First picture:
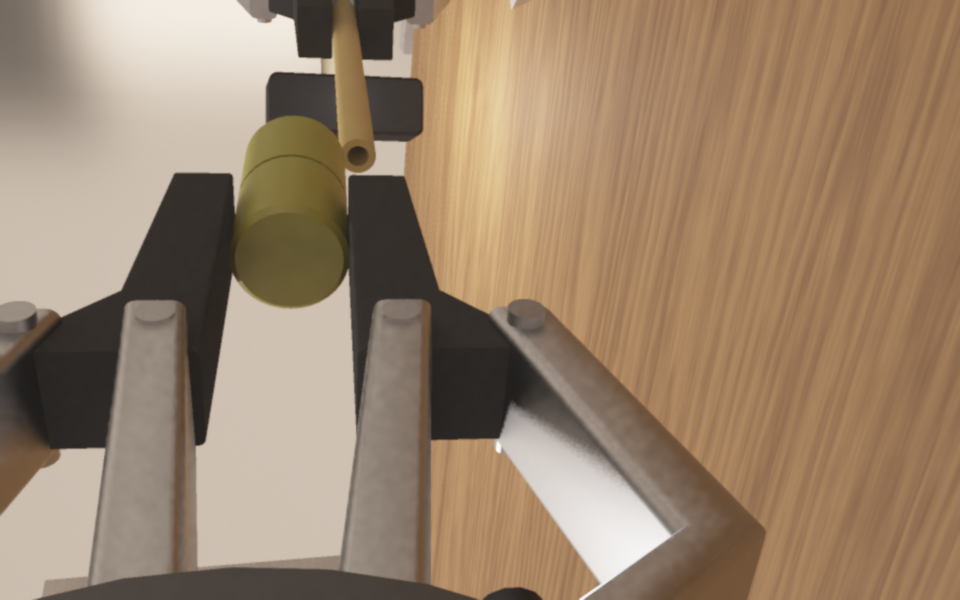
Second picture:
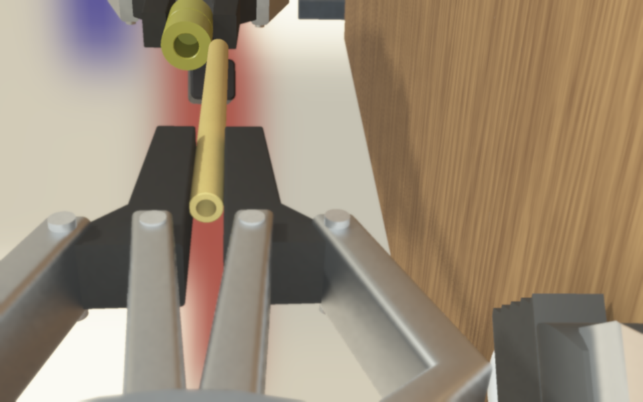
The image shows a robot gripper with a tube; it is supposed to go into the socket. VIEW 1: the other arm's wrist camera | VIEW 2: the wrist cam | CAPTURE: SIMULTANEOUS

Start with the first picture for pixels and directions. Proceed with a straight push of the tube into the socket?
No. Shift the tube 11 mm to the left and 2 mm nearer to the camera. Then guide it straight in.
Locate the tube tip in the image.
[358, 156]
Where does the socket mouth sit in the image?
[295, 162]
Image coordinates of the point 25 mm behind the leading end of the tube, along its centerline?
[353, 112]
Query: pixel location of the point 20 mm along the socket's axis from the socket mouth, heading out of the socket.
[297, 122]
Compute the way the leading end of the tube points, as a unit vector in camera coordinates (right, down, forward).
[0.13, 0.48, -0.87]
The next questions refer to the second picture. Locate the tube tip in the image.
[218, 48]
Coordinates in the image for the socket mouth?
[186, 46]
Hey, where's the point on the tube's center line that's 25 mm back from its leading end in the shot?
[216, 71]
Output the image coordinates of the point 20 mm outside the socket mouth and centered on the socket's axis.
[182, 64]
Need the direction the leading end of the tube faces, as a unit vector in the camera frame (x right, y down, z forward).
[-0.10, -0.47, 0.88]
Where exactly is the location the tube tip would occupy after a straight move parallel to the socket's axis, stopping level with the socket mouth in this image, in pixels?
[218, 42]
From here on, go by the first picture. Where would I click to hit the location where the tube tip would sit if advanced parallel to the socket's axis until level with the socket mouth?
[359, 171]
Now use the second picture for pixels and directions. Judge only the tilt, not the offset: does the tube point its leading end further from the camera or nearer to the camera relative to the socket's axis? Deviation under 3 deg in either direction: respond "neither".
neither
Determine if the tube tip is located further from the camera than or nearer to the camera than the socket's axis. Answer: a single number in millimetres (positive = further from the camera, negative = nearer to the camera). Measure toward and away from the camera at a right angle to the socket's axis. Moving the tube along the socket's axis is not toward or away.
-3
